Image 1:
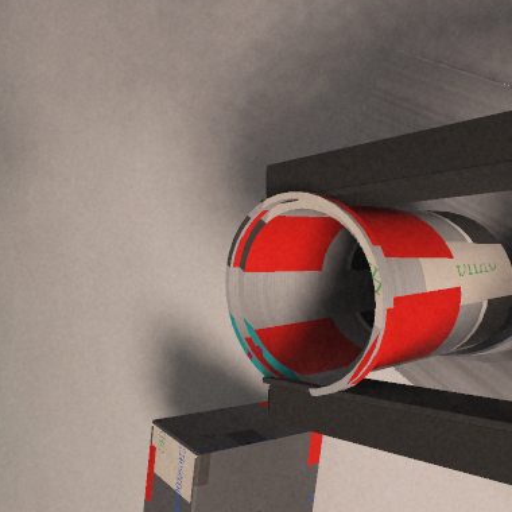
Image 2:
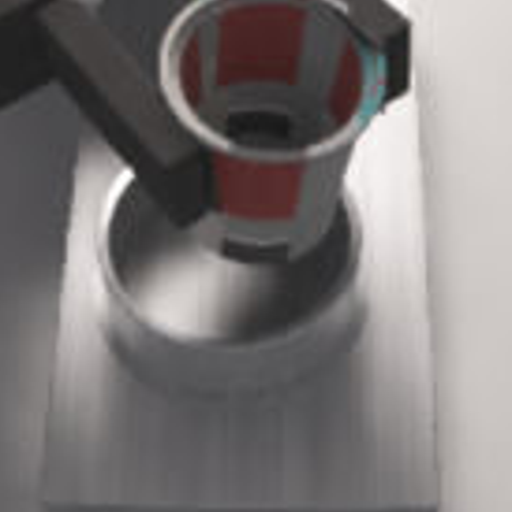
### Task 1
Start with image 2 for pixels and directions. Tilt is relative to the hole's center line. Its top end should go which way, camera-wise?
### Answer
Away from the camera.
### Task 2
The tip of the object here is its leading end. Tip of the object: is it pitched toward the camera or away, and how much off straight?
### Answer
Away, 2.2°
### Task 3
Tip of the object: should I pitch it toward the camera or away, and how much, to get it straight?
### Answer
Toward, 2.2°
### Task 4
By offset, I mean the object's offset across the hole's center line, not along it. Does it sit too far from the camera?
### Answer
Yes.
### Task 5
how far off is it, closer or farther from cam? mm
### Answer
farther, 5 mm
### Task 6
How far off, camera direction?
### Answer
5 mm too far from the camera.
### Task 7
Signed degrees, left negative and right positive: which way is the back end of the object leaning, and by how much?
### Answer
+4.3°
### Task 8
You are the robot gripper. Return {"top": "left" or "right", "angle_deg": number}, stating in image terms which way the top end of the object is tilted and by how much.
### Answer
{"top": "right", "angle_deg": 4.3}
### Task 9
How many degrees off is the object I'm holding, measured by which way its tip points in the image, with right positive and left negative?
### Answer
-4.3°
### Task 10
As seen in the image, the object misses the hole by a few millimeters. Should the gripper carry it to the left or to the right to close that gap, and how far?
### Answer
To the left, 5 mm
